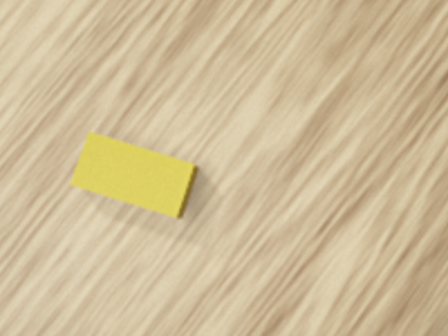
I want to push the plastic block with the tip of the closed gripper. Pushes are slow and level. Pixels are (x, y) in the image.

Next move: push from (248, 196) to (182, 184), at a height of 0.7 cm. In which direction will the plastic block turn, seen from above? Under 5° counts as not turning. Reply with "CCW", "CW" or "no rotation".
no rotation
